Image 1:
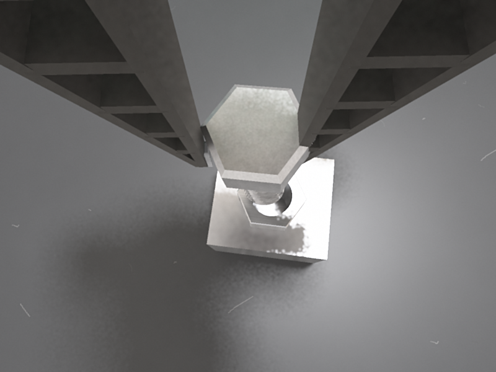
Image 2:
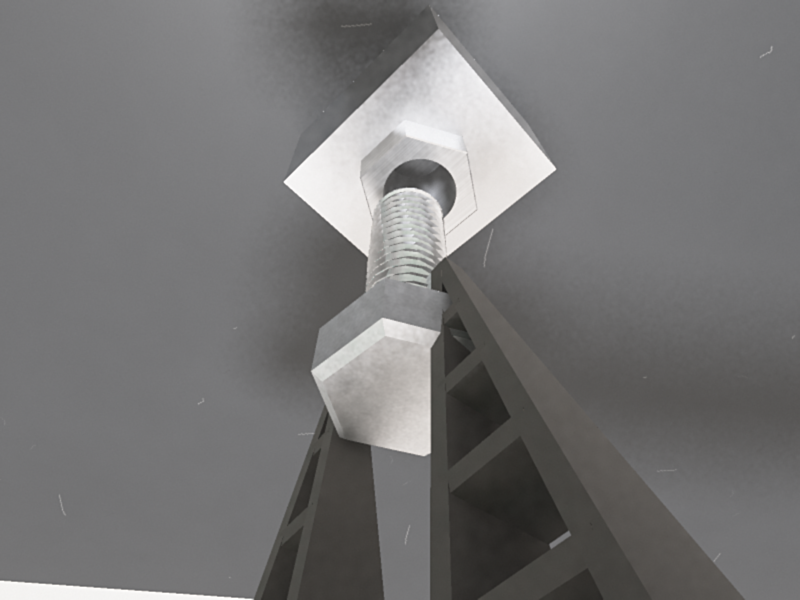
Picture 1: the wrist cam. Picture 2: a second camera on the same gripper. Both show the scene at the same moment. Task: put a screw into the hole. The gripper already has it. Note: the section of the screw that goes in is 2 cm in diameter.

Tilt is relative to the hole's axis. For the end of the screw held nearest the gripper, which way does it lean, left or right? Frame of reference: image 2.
left
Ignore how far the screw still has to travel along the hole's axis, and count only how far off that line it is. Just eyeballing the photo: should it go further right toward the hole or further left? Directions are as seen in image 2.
It should go further right.
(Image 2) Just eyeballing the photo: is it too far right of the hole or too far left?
It's too far left.
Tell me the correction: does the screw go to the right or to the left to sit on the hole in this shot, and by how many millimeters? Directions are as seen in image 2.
To the right, 3.9 millimeters
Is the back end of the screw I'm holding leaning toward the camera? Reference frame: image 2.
No.
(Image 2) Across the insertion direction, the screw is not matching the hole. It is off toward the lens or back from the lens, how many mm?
Back from the lens, 1.6 mm.
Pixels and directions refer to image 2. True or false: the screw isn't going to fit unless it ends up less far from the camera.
True
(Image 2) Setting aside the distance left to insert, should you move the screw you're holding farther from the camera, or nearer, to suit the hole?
Nearer
